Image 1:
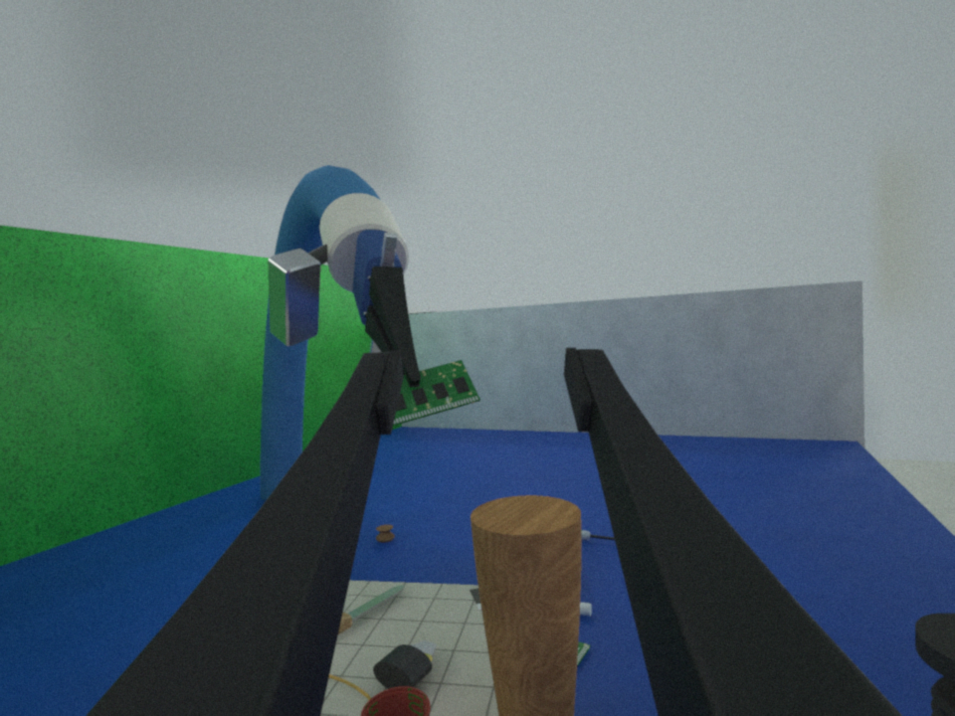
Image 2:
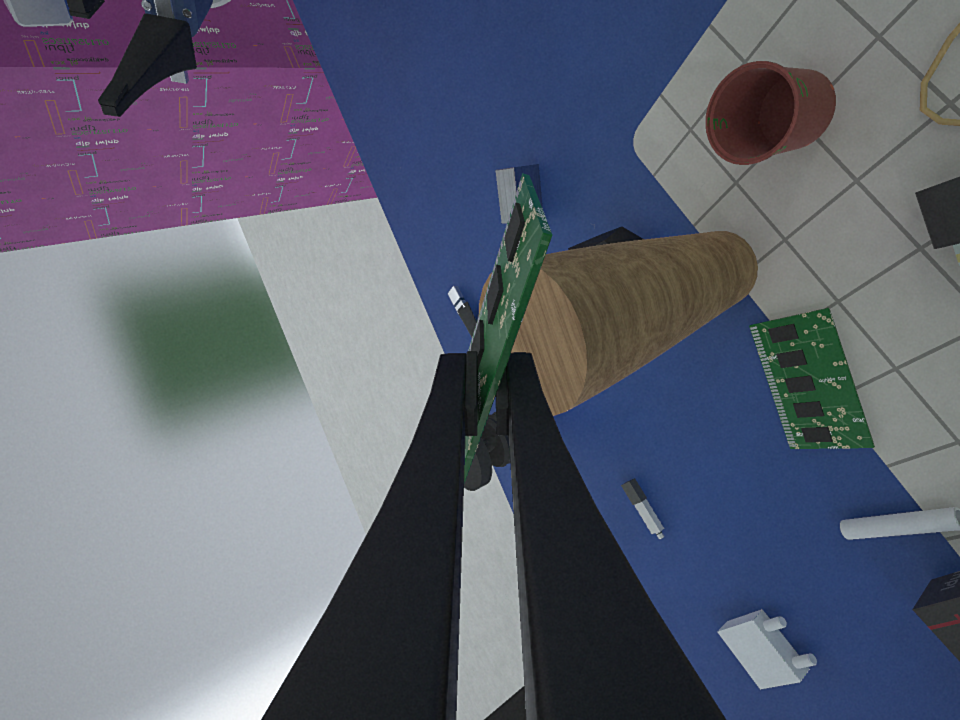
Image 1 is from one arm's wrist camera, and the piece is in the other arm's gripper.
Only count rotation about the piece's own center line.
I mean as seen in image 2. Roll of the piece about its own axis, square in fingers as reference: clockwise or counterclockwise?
Clockwise

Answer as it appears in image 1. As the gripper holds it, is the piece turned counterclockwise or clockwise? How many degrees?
Counterclockwise, 16 deg
